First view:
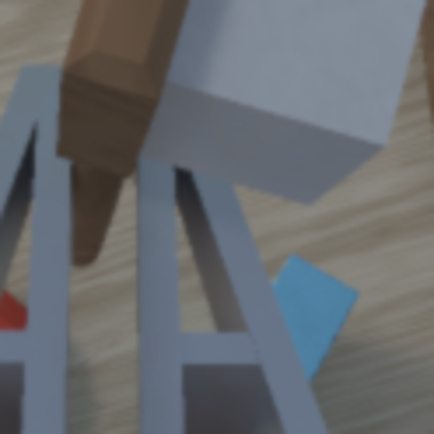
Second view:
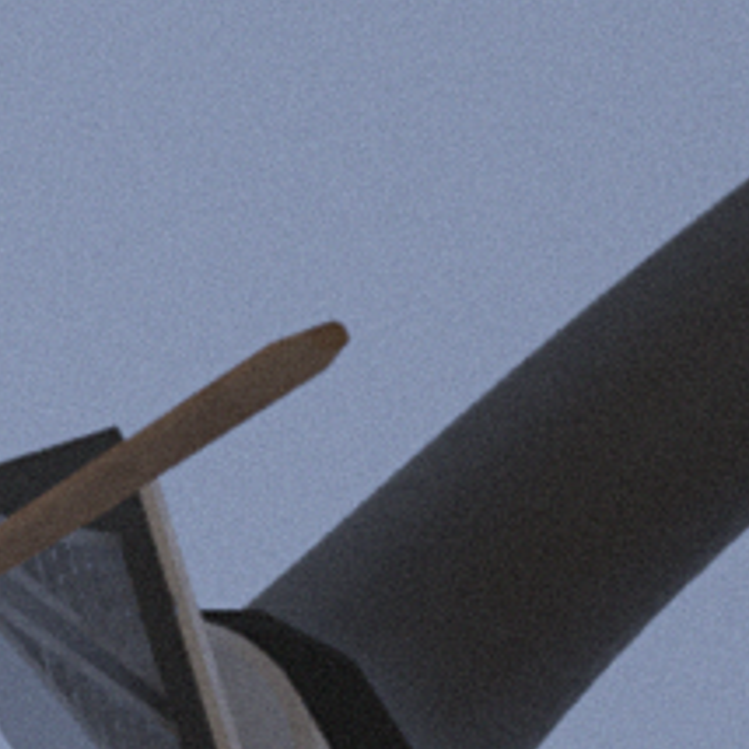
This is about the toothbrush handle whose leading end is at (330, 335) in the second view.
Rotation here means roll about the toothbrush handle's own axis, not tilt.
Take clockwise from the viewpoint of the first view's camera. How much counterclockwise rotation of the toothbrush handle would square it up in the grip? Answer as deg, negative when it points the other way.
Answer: 16

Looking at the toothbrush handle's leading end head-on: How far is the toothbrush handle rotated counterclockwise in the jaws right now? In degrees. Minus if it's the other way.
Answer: 16

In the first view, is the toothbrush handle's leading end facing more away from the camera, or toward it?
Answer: Away
